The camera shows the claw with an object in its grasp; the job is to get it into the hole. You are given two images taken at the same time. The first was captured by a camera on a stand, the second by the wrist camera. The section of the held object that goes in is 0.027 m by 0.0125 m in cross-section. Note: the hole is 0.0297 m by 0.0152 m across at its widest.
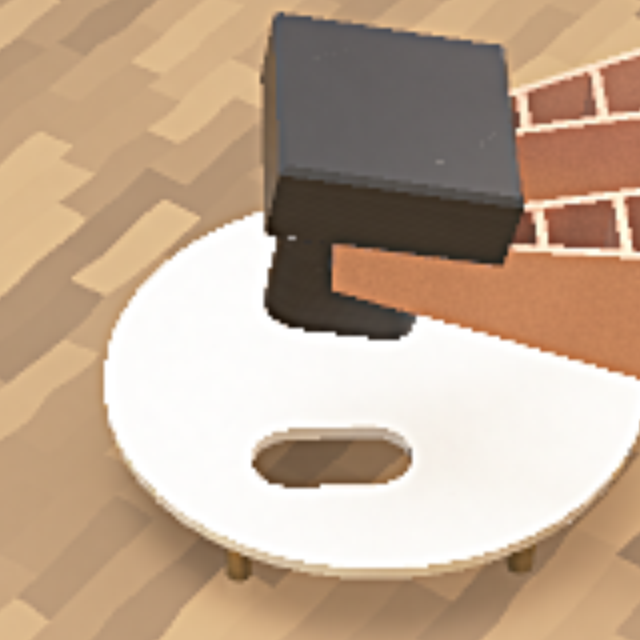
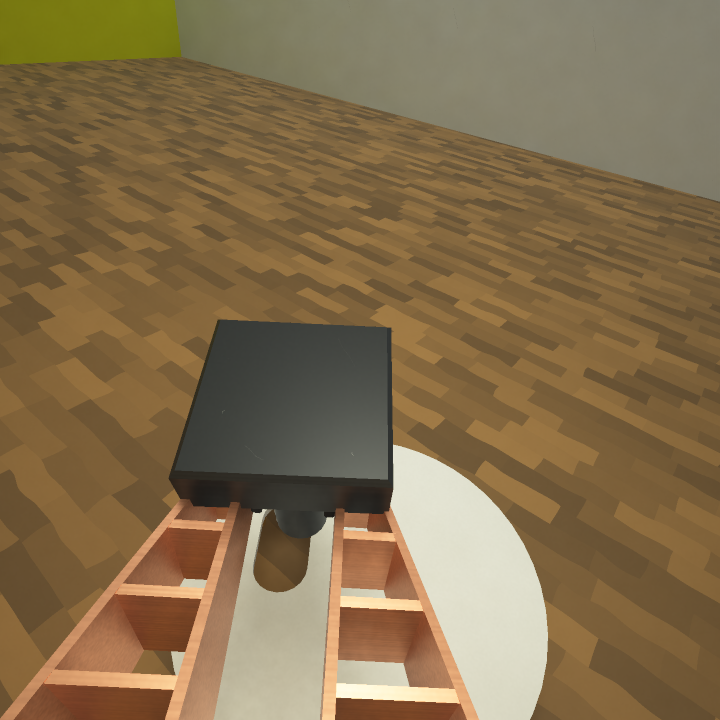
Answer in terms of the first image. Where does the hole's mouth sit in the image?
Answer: [331, 456]
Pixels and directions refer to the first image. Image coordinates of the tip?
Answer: [338, 309]
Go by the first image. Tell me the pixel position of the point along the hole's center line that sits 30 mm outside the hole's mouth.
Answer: [335, 323]
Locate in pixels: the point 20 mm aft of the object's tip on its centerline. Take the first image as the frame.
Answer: [366, 214]
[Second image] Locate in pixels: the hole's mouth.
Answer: [284, 542]
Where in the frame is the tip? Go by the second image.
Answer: [305, 486]
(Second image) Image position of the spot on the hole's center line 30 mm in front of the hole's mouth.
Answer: [282, 477]
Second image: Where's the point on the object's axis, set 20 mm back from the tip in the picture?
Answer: [300, 445]
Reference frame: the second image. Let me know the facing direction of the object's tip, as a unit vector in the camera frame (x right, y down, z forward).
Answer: [-0.04, 0.64, 0.76]
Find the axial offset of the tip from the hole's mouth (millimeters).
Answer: 28.2 mm
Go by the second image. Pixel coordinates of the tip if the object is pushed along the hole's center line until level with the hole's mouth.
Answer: [303, 546]
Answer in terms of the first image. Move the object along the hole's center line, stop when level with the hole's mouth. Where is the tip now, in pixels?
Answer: [335, 434]
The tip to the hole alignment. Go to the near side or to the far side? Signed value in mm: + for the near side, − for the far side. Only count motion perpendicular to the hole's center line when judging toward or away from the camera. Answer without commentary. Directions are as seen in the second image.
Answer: -1.6
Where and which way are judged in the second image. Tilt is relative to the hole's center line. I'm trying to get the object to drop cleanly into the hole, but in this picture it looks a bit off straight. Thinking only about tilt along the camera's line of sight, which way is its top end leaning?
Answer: Toward the camera
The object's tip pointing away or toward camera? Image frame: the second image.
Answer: away
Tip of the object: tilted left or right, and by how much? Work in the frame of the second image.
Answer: Right by 4°
